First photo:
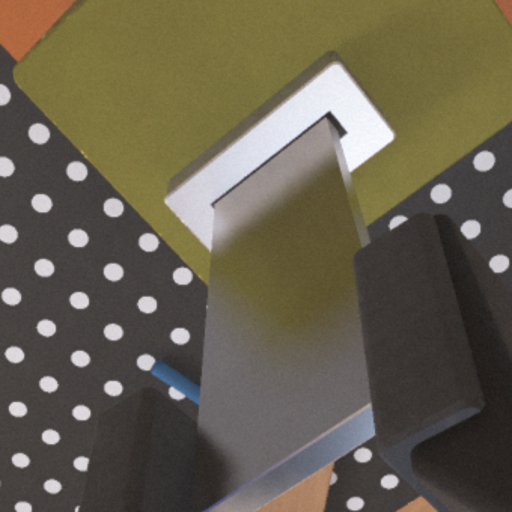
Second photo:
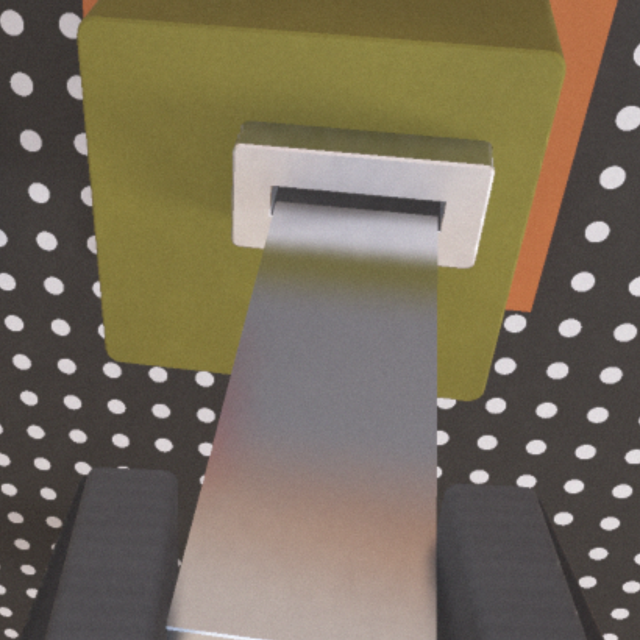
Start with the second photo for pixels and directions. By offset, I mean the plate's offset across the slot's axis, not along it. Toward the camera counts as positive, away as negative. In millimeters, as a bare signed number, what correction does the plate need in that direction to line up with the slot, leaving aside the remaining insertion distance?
1
